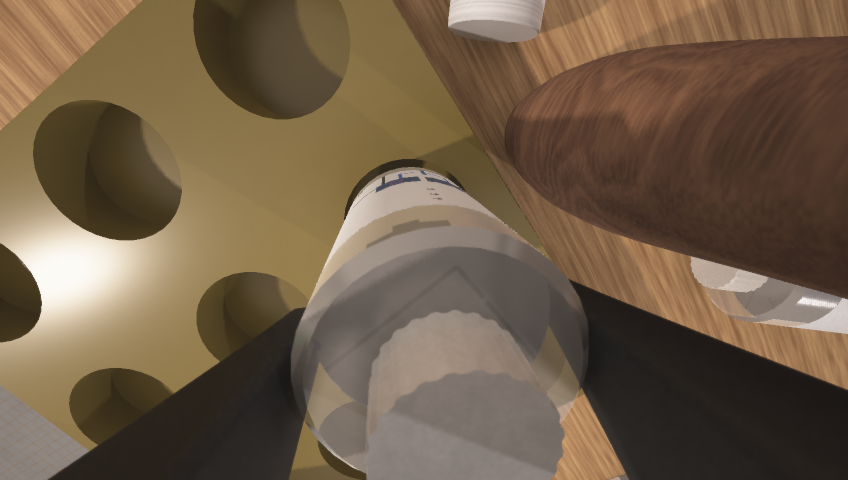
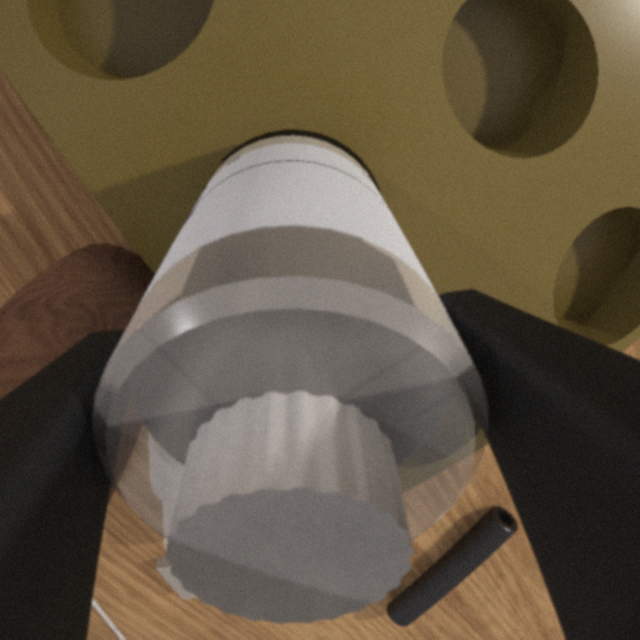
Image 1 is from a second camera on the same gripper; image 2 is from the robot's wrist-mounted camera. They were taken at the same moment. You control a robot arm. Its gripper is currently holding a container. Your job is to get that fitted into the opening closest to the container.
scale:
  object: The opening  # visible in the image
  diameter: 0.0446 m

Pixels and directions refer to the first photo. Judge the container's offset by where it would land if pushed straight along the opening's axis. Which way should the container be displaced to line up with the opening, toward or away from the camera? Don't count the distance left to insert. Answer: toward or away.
toward
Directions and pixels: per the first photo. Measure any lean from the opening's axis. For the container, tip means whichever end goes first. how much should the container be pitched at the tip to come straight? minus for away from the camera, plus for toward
+2°
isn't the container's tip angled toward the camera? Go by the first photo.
no
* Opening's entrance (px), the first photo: x=409, y=224
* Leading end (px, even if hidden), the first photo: x=410, y=230
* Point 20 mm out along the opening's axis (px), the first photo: x=409, y=244
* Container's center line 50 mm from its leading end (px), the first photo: x=426, y=294
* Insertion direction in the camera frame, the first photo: [-0.04, -0.32, 0.95]
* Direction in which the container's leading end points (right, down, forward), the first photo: [-0.10, -0.29, 0.95]
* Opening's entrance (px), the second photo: x=291, y=224
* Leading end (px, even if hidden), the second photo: x=290, y=225
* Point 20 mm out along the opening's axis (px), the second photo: x=298, y=253
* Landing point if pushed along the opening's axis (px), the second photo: x=289, y=221
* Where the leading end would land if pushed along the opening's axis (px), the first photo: x=410, y=227
